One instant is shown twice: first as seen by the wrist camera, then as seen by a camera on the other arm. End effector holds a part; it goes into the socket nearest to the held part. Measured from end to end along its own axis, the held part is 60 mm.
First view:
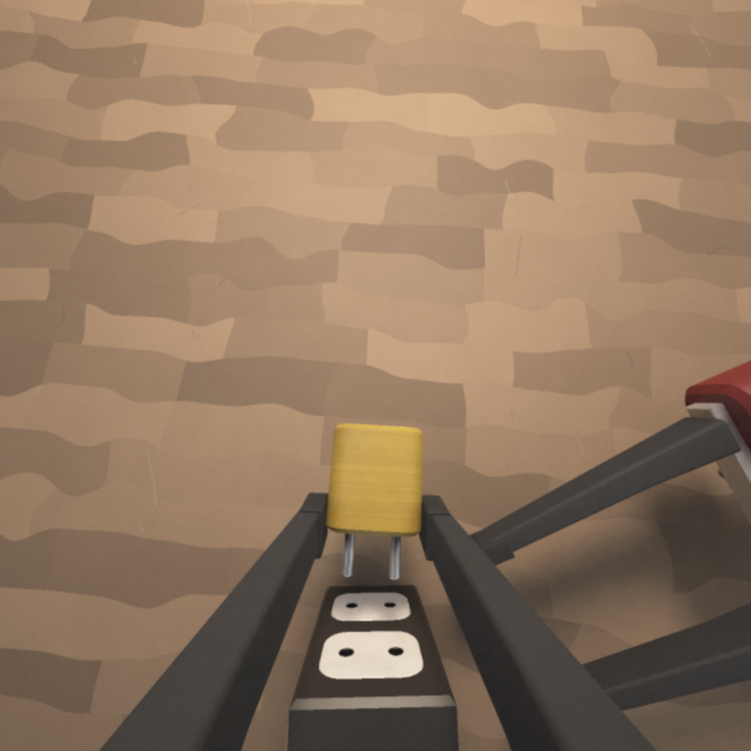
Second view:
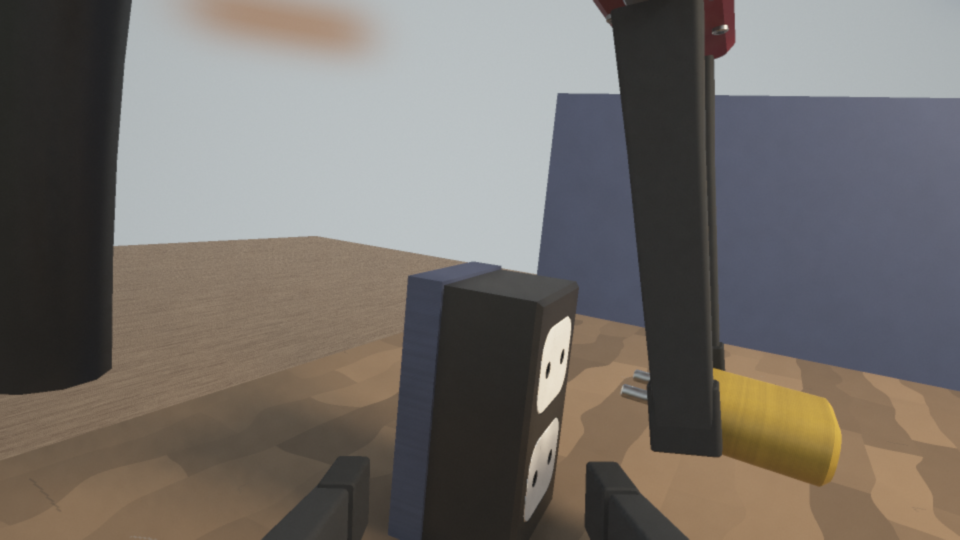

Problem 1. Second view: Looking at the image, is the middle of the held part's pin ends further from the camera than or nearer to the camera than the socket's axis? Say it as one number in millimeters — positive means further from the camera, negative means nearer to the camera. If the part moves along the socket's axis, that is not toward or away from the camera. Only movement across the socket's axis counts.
0.3
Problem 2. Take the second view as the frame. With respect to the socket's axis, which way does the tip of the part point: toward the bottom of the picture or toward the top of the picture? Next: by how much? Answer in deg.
Up, 4°
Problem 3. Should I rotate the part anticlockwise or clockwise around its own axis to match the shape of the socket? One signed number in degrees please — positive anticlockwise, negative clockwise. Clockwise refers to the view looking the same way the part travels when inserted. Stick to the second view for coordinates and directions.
0
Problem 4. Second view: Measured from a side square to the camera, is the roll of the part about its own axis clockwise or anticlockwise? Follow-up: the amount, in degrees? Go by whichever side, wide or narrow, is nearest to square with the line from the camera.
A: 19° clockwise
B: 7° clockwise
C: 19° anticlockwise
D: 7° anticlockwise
C
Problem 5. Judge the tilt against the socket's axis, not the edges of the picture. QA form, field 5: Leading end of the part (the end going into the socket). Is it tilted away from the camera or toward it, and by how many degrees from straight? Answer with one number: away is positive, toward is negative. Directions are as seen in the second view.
3°
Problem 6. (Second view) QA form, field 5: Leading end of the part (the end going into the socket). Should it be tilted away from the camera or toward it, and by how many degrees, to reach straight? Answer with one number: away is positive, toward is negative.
-3°
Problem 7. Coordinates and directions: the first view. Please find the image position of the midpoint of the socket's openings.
(371, 651)
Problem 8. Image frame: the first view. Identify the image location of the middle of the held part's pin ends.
(370, 576)
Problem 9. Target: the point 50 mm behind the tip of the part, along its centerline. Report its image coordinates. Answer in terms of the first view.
(377, 449)
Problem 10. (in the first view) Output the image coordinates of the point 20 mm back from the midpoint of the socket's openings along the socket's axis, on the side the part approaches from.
(370, 594)
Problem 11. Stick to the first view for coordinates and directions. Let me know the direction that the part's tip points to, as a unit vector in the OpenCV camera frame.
[-0.06, 0.96, -0.26]
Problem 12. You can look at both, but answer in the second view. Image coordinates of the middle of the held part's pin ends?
(628, 382)
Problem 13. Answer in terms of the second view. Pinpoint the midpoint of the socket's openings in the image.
(555, 363)
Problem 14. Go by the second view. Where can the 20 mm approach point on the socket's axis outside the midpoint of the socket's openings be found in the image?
(611, 375)
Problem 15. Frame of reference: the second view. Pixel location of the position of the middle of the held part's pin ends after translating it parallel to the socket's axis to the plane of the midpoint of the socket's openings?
(555, 365)
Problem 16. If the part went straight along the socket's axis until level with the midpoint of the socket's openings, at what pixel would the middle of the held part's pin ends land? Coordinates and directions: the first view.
(371, 650)
